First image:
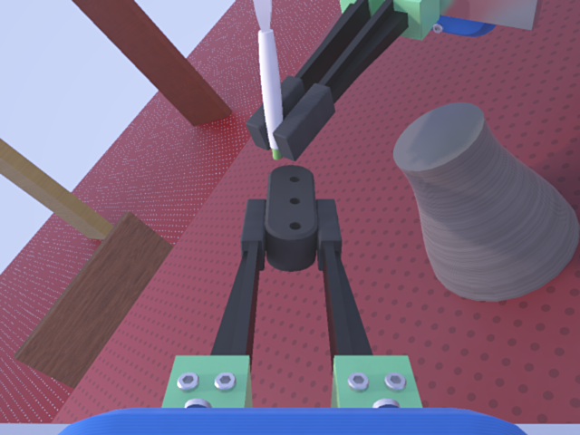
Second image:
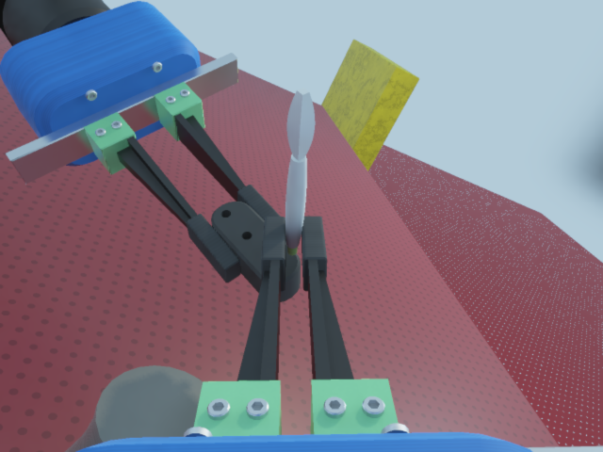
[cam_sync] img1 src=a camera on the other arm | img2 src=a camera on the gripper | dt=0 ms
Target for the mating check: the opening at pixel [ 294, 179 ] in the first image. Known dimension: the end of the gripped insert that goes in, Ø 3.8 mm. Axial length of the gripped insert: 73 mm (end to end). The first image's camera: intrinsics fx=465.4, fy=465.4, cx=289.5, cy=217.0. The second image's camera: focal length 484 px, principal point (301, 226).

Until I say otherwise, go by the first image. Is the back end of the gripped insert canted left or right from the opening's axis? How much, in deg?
left, 3.9 degrees

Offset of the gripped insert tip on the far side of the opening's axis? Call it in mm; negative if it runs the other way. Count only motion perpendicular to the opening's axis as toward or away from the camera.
6.5
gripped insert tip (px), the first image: (277, 157)
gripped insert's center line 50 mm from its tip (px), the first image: (265, 27)
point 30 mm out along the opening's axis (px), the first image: (295, 108)
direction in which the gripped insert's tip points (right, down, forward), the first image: [0.07, 0.79, 0.60]
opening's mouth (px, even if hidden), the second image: (269, 259)
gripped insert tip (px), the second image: (292, 251)
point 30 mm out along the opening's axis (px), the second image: (265, 211)
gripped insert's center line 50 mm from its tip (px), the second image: (298, 154)
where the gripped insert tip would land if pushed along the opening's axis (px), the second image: (292, 260)
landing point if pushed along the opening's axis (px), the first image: (278, 170)
